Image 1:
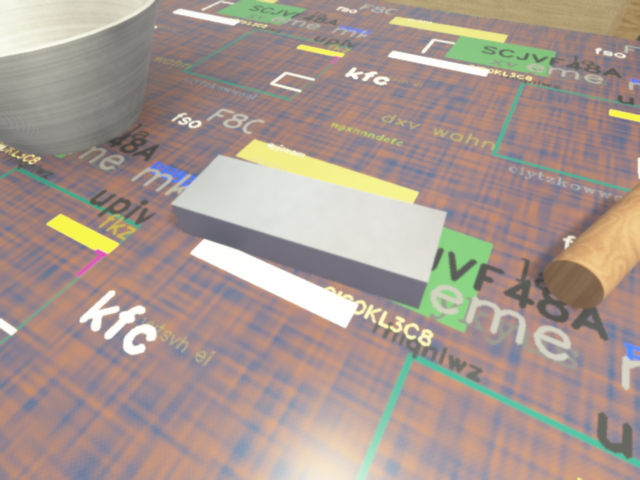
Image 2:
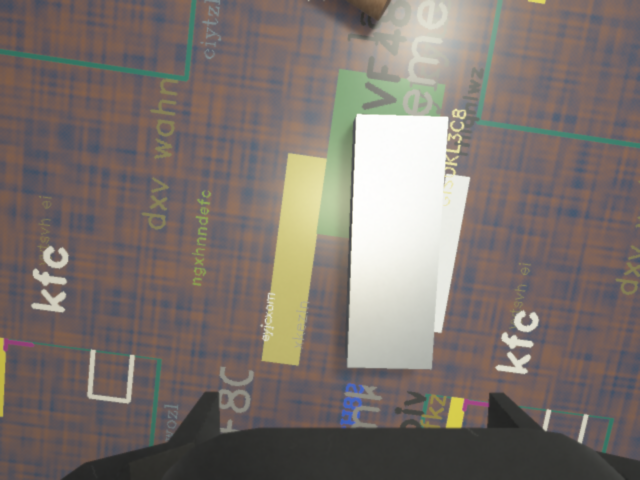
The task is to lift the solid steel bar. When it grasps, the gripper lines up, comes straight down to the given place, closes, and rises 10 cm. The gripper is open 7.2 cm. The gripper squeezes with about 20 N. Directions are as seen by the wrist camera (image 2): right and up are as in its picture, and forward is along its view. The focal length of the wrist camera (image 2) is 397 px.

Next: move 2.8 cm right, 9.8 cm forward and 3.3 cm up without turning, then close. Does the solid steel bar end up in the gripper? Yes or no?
Yes
